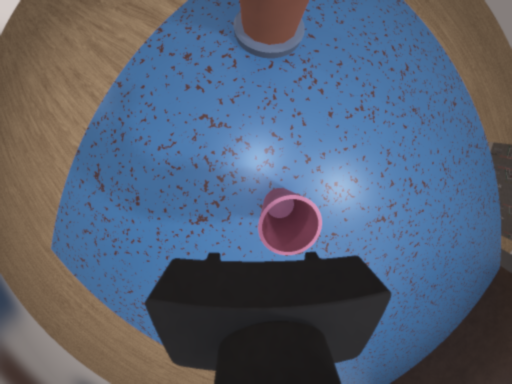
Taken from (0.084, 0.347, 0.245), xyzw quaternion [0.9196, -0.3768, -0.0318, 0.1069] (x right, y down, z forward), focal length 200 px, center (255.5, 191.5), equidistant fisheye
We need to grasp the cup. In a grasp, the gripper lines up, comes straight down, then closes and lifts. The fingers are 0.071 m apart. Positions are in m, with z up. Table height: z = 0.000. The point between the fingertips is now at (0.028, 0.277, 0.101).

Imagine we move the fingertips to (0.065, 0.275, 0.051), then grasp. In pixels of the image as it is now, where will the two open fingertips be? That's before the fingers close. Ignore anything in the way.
(252, 211) and (318, 210)

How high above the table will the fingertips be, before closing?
0.051 m

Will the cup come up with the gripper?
Yes.

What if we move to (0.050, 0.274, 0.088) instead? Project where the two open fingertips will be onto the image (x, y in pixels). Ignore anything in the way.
(240, 237) and (319, 235)

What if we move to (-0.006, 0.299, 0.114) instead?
(172, 271) and (257, 275)
